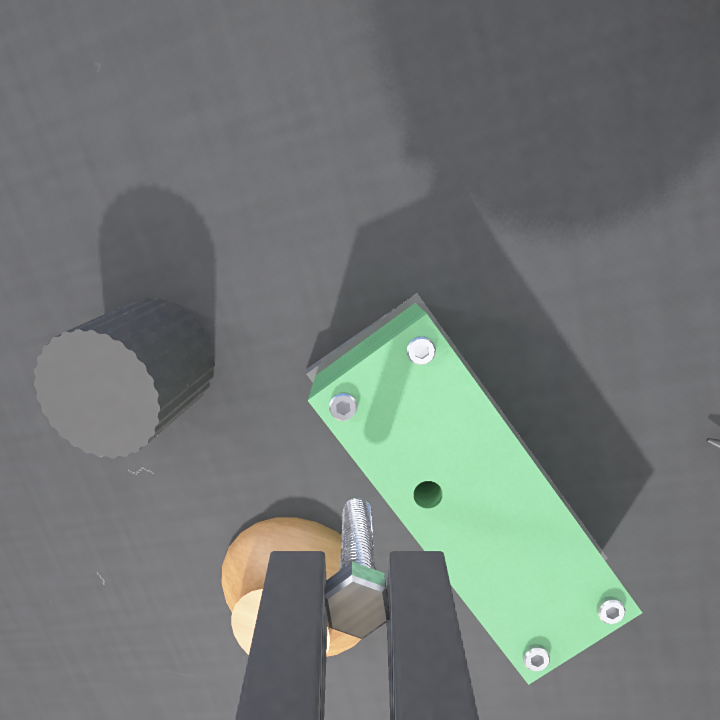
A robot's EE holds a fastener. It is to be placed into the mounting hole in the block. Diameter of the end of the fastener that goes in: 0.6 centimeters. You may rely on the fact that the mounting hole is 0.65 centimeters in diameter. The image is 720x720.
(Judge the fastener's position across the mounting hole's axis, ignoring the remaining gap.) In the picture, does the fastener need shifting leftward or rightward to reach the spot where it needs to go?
It needs shifting rightward.

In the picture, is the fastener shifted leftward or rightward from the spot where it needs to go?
It's shifted leftward.

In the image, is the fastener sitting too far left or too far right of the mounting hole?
Left

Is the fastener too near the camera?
Yes

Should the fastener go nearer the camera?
No
